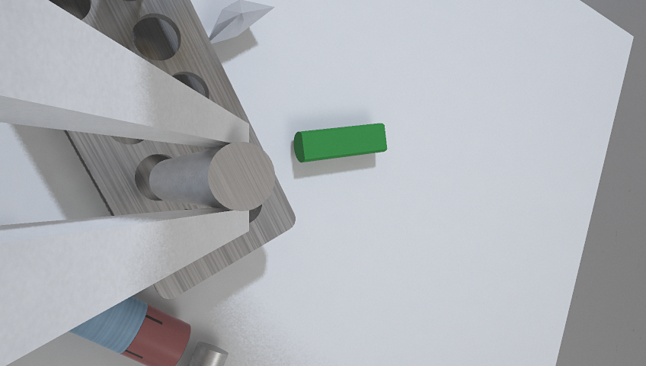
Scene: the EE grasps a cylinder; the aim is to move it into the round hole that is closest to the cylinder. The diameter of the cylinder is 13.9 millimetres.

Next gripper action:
It's lined up and straight, so guide it straight in.
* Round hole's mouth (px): (159, 177)
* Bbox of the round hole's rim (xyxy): [134, 153, 183, 200]
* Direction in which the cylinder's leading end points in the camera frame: [-0.42, 0.01, 0.91]
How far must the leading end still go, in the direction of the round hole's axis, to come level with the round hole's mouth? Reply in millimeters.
Unclear when looking along the axis: roughly 17 to 40 mm. A side view would settle it.
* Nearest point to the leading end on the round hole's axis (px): (171, 176)
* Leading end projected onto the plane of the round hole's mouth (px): (159, 180)
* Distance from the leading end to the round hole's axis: 1 mm
